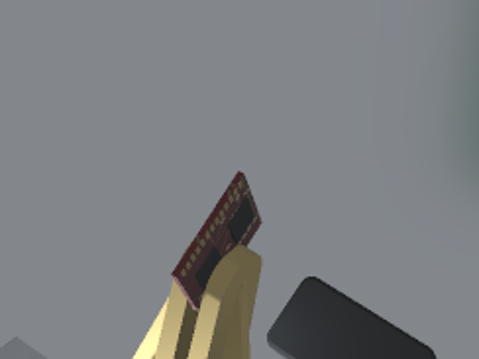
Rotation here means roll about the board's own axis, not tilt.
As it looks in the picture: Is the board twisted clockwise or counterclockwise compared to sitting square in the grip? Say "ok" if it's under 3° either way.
Counterclockwise

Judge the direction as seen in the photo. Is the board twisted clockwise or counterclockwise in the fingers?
Counterclockwise
